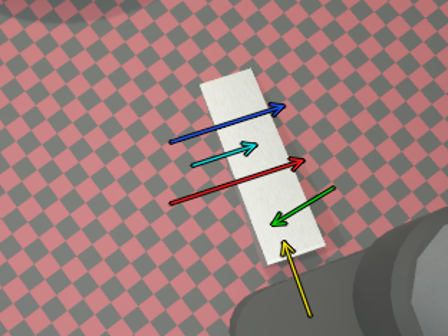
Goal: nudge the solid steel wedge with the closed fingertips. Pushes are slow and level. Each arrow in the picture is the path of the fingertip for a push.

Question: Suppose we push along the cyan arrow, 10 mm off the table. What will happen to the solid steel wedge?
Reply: It slides, and turns clockwise by about 20° (seen from above).

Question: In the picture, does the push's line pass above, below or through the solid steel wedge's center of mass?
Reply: Above it

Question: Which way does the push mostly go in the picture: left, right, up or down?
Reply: right

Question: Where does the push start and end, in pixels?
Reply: From [192, 165] to [255, 145]
